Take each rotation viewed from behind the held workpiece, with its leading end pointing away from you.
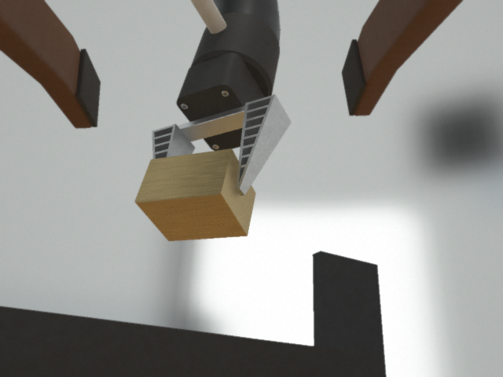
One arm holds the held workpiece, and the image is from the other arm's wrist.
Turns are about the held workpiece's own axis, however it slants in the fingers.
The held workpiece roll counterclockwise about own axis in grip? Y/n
Yes

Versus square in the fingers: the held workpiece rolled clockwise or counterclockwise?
Counterclockwise
